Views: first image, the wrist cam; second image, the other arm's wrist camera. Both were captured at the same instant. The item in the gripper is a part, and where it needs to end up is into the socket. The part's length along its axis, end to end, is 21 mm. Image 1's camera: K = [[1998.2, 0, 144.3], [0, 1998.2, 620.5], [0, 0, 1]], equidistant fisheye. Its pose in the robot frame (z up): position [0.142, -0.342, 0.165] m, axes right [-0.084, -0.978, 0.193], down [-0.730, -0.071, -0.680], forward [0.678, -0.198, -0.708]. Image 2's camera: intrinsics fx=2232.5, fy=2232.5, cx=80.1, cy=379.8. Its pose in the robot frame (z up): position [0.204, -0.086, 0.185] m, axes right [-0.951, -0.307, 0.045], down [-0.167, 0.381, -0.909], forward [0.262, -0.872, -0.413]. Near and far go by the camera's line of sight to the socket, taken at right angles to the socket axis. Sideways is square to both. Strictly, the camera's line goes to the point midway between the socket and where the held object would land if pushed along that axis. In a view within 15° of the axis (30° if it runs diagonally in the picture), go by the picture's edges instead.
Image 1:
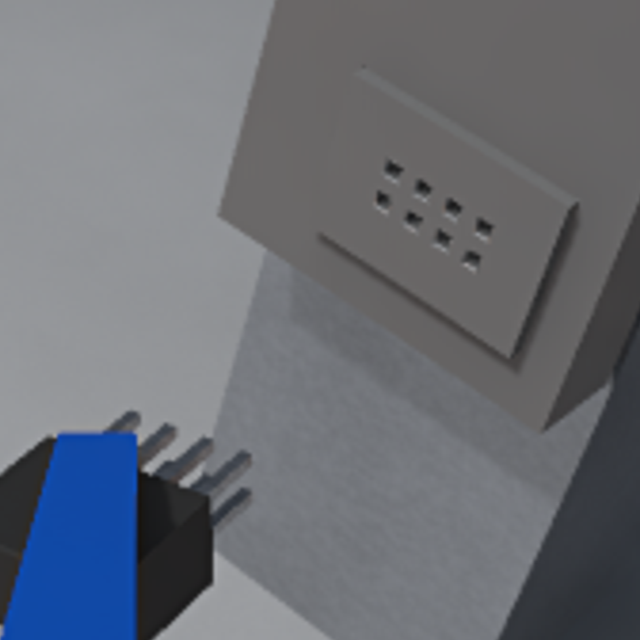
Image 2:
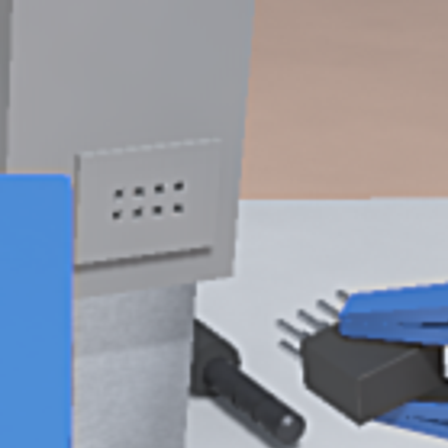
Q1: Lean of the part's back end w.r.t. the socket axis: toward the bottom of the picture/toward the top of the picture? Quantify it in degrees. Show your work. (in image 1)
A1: Tip at (190, 455)
10 mm back along its center line: (115, 521)
If it were straight, that would be at (106, 508)
The difference has a component of 15.7 px toward the bottom of the picture
At about 13.31 px/mm, that's 15.7 / 13.31 = 1.2 mm
Its back end leans asin(1.2 / 10) = 7° that way, so its tip points toward the top of the picture
Final answer: down, 7 degrees
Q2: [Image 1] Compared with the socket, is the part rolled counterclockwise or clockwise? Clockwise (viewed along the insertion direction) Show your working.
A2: Across its tip, its midline runs from (131, 433) to (252, 478)
Matched to the socket, that would run from (131, 418) to (251, 492)
So it's rolled about 15° counterclockwise
Final answer: counterclockwise
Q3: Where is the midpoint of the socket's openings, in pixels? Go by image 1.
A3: (432, 215)
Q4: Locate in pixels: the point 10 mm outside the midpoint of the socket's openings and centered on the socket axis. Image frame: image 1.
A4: (369, 250)
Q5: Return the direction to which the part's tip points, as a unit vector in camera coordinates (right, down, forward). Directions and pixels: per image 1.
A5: [0.58, -0.55, 0.60]
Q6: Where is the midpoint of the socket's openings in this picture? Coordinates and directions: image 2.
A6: (148, 202)
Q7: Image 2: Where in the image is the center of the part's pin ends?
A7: (310, 318)
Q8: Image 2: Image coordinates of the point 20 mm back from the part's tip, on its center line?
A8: (398, 378)
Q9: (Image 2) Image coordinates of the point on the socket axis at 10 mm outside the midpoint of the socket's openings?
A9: (179, 224)
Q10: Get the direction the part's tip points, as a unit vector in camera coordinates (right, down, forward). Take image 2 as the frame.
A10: [-0.52, -0.42, 0.74]
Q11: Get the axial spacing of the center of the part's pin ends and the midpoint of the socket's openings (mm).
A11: 39.9 mm
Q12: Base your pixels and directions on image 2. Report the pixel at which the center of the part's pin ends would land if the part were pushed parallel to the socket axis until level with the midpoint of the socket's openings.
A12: (178, 224)
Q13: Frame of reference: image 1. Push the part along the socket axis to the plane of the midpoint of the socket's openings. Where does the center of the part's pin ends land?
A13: (465, 284)
